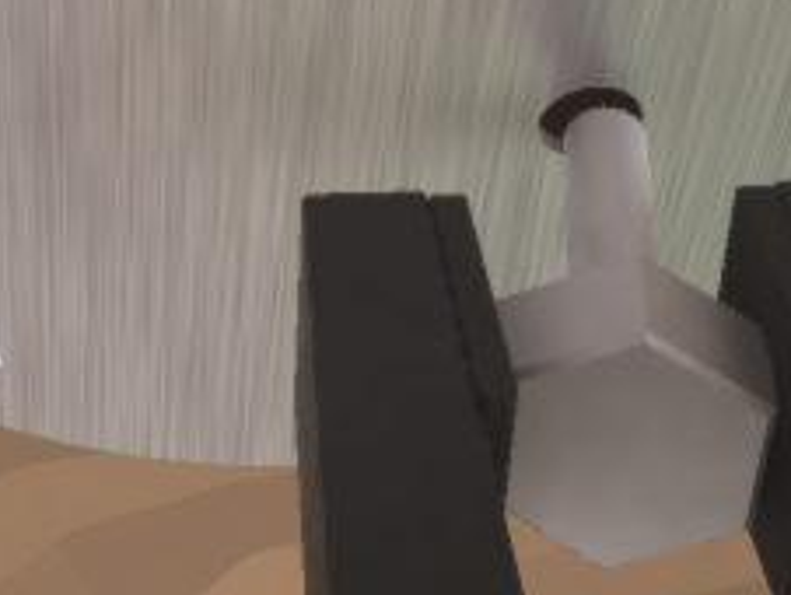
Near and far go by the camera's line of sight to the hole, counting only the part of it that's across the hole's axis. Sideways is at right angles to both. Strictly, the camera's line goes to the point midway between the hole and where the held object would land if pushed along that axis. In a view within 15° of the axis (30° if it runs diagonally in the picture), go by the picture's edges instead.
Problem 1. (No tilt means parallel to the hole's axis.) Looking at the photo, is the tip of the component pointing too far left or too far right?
It's pointing too far right.
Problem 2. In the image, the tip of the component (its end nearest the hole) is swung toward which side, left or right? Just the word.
right
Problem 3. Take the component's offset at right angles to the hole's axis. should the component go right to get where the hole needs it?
no
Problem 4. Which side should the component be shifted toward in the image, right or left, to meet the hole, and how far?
Left, 0.7 mm
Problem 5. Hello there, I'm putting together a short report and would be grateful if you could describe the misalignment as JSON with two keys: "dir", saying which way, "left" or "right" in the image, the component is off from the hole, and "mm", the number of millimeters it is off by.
{"dir": "right", "mm": 0.7}
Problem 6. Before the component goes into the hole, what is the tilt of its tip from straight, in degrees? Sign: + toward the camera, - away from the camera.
-18°
